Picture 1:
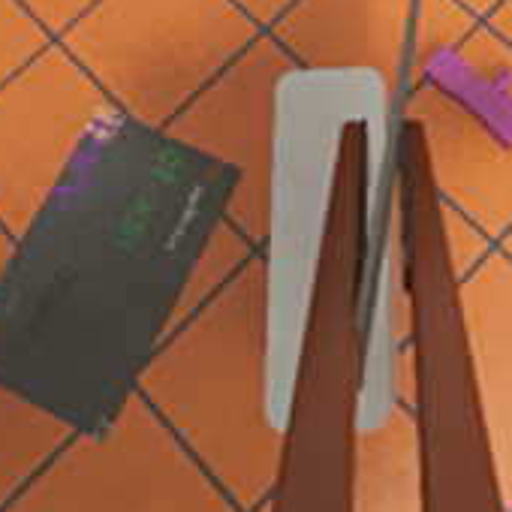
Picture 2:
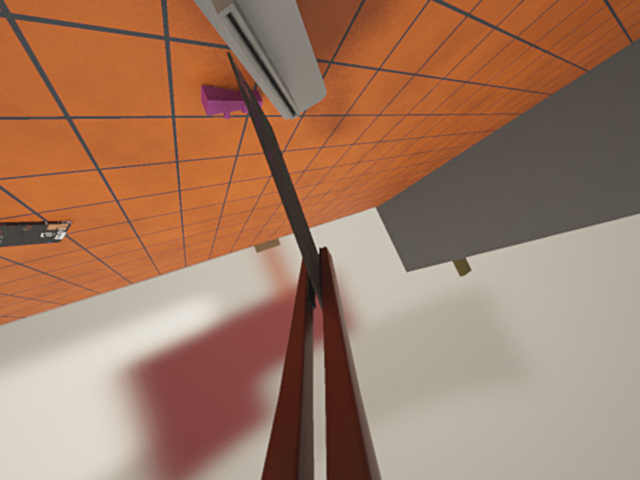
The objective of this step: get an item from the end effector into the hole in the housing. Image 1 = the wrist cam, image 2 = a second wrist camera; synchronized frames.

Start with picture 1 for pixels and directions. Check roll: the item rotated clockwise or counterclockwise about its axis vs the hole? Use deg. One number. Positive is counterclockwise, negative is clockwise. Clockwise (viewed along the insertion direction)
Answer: -10
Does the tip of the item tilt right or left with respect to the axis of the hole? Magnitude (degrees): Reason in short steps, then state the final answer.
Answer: Tip at (381, 259)
50 mm back along its center line: (389, 182)
If it were straight, that would be at (355, 234)
The difference has a component of 32.7 px right
At about 6.5 px/mm, that's 32.7 / 6.5 = 5.0 mm
Its tail end leans asin(5.0 / 50) = 6° that way, so its tip points left
Answer: 6° left
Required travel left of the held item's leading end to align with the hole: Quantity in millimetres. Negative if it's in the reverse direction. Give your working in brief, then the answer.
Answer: Tip at (381, 259), hole at (345, 252)
Gap along the axis ≈ 5.9 mm
Pushed straight in, it lands at (383, 261)
Its miss has a component of 38.1 px right
Scale that way ≈ 4.4 px/mm
Offset = 38.1 / 4.4 = 8.7 mm
Answer: 8.7
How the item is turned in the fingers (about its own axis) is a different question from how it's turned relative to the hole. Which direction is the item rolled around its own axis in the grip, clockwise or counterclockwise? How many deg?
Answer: 10° clockwise
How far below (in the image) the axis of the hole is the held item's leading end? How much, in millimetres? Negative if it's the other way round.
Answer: 2.0
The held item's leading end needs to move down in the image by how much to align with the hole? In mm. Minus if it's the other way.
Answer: -2.0
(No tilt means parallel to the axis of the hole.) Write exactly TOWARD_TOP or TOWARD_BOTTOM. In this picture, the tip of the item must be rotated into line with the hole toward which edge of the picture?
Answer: TOWARD_TOP
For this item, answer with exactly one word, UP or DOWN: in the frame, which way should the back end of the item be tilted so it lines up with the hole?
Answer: DOWN
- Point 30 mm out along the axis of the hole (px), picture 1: (325, 238)
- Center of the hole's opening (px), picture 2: (271, 79)
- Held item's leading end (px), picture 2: (256, 100)
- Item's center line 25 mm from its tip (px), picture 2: (278, 161)
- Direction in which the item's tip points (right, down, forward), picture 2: [-0.34, -0.94, -0.06]
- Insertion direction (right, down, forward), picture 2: [-0.40, -0.91, 0.11]
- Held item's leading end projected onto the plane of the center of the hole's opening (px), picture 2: (250, 88)
